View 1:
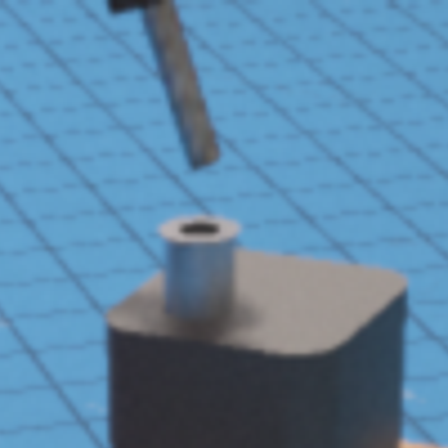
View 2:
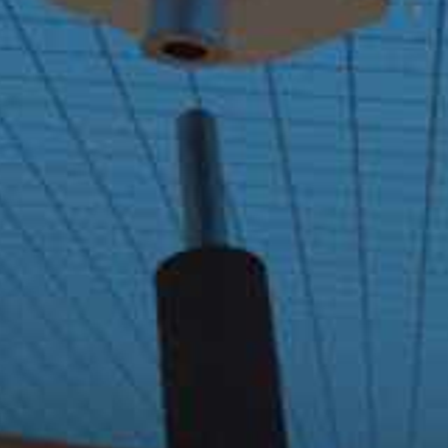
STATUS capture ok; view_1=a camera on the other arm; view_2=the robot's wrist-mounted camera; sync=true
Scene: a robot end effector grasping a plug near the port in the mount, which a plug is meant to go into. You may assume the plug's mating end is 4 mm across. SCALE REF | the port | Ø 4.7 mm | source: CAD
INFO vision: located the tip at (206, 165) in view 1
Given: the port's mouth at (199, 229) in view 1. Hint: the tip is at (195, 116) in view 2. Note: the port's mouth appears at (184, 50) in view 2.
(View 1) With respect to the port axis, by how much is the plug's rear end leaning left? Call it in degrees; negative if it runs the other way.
18
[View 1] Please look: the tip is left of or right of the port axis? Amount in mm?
Right, 0.8 mm
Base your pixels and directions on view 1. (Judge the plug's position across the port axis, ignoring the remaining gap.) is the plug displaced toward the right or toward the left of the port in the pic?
toward the right
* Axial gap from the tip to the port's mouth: 6.4 mm
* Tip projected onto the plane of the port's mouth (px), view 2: (202, 56)
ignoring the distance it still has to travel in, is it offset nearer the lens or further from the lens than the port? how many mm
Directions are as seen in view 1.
further from the lens, 2.0 mm
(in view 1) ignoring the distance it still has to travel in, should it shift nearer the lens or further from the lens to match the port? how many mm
nearer the lens, 2.0 mm
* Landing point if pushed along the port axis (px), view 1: (206, 224)
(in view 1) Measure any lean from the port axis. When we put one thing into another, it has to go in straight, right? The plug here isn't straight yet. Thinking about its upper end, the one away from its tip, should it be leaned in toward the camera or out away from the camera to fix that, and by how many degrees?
In toward the camera, 7 degrees.
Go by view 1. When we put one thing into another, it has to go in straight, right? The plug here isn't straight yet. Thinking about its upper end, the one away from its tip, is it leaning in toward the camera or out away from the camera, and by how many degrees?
Out away from the camera, 7 degrees.
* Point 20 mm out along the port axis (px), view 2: (161, 243)
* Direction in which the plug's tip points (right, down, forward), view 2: [0.02, -0.77, 0.64]
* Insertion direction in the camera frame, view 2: [0.16, -0.92, 0.37]
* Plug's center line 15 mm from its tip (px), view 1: (163, 25)
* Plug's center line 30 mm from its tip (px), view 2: (221, 395)
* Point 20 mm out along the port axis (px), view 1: (198, 40)
